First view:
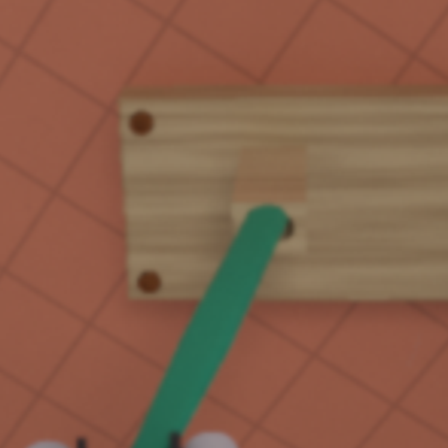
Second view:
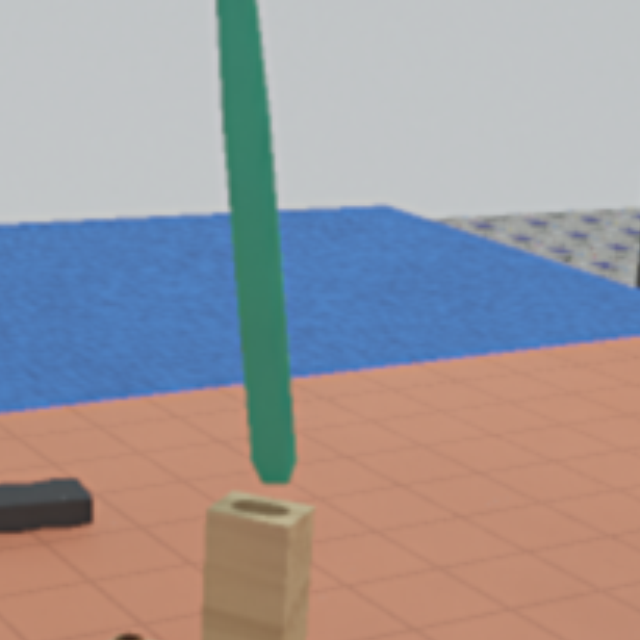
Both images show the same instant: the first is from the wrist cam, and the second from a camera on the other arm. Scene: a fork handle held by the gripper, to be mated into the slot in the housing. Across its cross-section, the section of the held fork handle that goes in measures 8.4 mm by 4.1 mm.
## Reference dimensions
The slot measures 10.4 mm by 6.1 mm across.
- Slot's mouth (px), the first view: [269, 228]
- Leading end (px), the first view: [270, 210]
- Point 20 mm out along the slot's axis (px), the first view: [266, 266]
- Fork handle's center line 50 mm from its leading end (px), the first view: [219, 314]
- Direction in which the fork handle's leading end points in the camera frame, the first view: [0.25, -0.35, 0.90]
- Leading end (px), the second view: [275, 483]
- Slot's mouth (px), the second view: [260, 508]
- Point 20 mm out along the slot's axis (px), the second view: [266, 393]
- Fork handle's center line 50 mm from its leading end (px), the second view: [251, 187]
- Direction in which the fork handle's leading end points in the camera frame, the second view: [0.10, 0.96, 0.27]
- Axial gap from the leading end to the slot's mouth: 3.0 mm
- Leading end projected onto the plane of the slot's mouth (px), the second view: [274, 499]
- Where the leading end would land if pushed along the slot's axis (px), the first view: [271, 205]
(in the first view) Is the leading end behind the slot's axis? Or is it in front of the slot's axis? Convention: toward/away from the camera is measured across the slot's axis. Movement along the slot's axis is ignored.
In front
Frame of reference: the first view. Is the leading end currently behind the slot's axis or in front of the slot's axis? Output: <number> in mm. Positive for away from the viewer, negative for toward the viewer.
-5.1
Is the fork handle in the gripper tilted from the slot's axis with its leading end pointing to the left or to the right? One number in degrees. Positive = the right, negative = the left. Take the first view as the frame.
8
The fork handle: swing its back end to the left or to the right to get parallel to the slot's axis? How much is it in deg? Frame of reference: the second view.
Right, 7°
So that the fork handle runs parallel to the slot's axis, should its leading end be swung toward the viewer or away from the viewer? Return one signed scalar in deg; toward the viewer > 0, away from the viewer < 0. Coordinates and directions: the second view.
-4
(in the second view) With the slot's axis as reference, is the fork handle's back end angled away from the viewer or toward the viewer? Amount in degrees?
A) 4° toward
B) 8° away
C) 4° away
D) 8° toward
C
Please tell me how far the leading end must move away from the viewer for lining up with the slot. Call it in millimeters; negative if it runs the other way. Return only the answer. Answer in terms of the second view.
-4.5
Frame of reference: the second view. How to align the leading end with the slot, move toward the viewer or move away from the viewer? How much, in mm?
Toward, 4.5 mm
